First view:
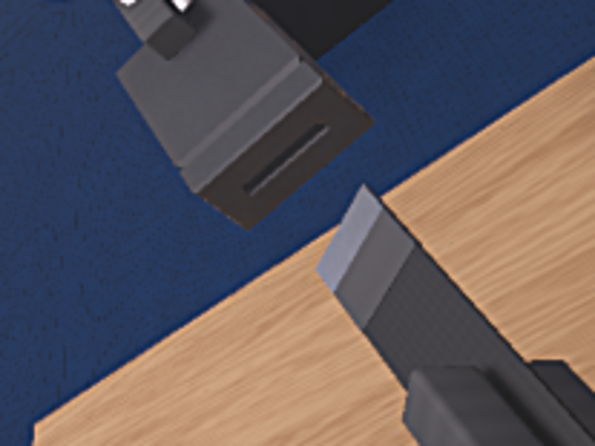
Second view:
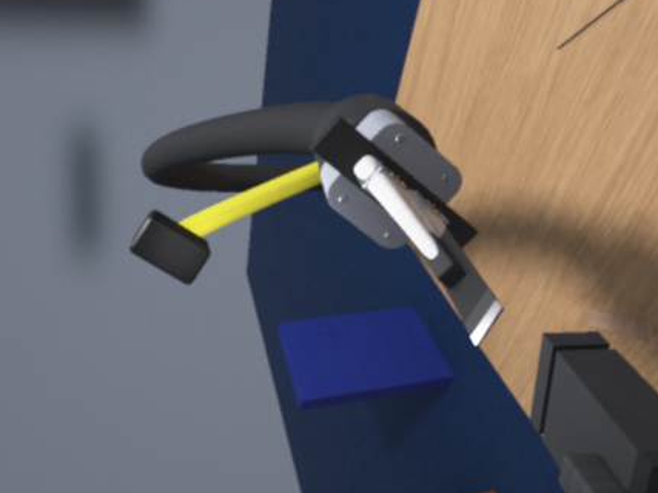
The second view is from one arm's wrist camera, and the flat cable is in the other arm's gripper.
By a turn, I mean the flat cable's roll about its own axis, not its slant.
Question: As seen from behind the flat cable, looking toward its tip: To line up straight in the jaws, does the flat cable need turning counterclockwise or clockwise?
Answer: Counterclockwise
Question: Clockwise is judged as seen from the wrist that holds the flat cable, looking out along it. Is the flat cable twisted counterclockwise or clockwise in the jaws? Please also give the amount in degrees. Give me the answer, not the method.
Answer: Clockwise, 17°
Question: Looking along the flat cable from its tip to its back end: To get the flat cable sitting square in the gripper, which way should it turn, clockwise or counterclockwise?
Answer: Clockwise
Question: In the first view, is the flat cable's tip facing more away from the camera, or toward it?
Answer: Away
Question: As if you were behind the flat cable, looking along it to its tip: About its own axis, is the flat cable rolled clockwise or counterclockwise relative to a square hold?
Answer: Clockwise
